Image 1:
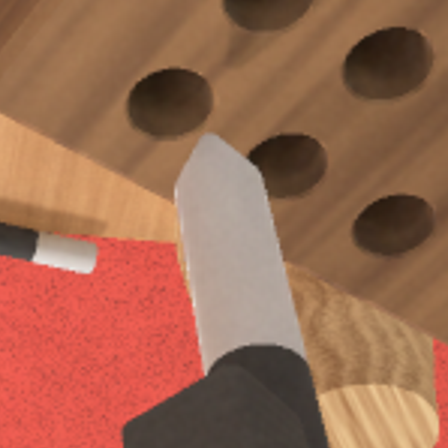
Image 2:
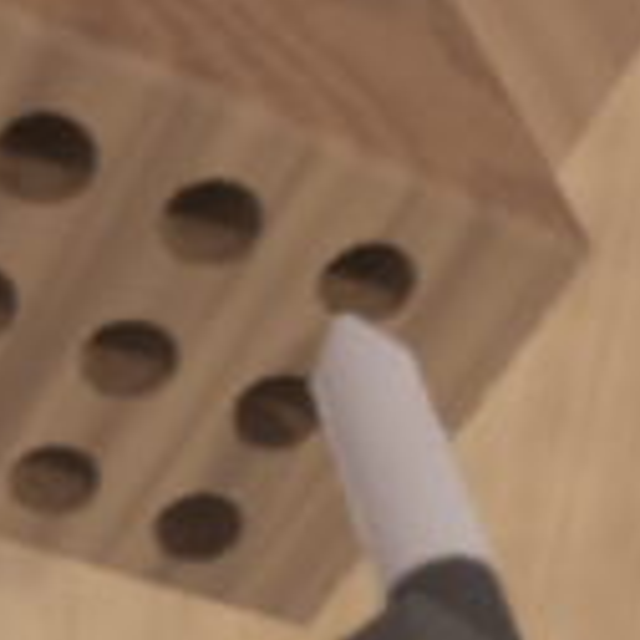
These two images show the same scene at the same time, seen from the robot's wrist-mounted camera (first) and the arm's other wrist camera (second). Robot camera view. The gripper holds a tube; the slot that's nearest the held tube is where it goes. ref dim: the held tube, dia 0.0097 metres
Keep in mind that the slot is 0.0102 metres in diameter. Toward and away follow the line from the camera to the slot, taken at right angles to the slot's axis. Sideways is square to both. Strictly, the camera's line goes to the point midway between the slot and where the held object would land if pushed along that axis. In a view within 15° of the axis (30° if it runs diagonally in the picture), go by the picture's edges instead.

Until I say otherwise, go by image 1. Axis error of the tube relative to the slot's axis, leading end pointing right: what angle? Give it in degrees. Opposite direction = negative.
2
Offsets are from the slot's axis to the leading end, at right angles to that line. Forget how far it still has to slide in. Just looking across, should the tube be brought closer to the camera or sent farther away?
closer
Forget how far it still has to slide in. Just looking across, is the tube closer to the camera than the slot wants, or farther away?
farther away
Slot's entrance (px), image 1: (170, 105)
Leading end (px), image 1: (209, 141)
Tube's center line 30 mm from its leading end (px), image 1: (246, 325)
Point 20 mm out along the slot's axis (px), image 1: (196, 212)
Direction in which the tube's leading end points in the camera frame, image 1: [0.07, -0.61, 0.79]
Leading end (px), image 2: (344, 324)
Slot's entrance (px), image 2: (367, 286)
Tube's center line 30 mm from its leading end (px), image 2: (420, 537)
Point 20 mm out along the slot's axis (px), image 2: (410, 413)
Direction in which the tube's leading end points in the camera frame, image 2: [-0.06, -0.58, 0.81]
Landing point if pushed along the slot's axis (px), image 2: (332, 285)
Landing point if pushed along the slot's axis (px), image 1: (200, 109)
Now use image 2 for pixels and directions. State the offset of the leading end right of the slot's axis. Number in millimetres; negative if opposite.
-3.4
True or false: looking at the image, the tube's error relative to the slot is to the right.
False
